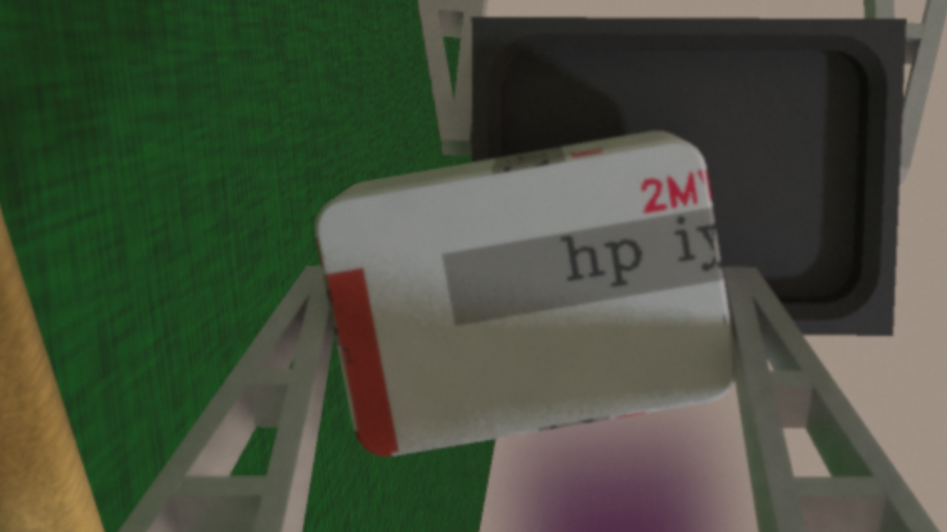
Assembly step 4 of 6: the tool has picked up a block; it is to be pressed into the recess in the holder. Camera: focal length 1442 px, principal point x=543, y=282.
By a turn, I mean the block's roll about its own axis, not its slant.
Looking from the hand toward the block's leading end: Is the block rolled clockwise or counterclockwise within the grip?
Counterclockwise
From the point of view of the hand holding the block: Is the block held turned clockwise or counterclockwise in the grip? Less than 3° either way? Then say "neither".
Counterclockwise
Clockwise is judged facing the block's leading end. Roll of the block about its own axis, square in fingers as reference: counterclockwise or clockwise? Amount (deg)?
Clockwise, 10°
